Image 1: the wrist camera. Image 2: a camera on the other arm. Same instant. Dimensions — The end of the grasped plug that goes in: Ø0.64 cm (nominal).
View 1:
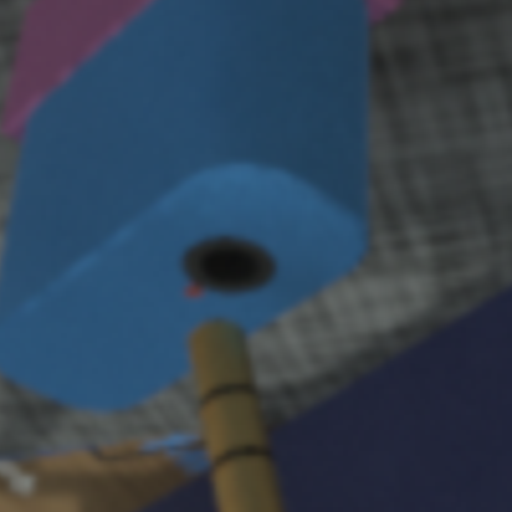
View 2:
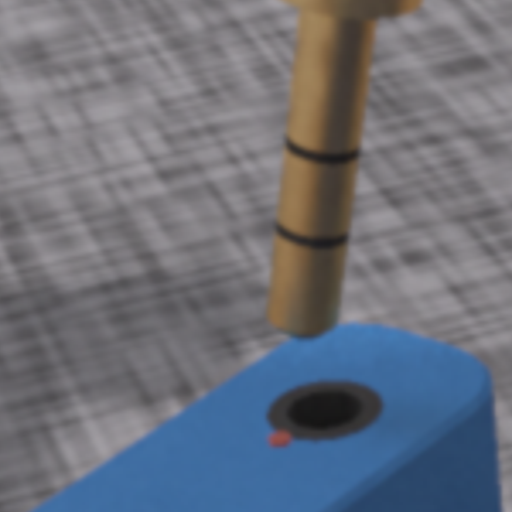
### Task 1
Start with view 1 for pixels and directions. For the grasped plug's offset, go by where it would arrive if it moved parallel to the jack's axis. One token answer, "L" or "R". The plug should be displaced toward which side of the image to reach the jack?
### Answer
R

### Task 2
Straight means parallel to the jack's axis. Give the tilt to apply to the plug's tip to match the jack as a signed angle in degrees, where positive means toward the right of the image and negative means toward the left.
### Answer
+13°
